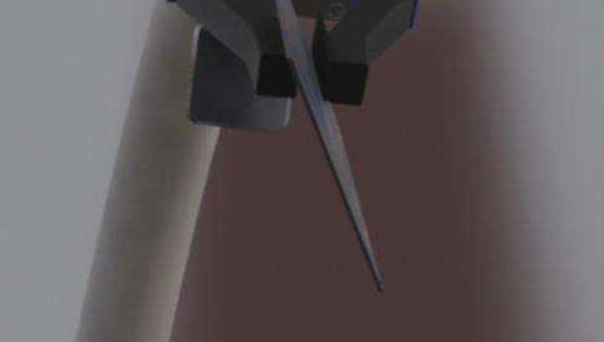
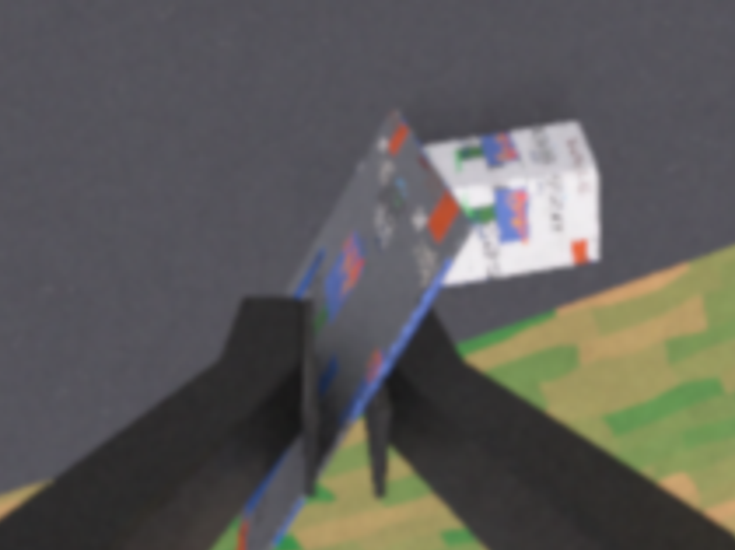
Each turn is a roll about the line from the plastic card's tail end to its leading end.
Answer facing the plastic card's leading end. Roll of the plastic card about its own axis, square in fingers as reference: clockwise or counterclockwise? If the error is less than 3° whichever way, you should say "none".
Counterclockwise
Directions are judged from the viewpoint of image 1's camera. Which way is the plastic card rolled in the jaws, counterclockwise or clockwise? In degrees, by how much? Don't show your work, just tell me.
28° counterclockwise
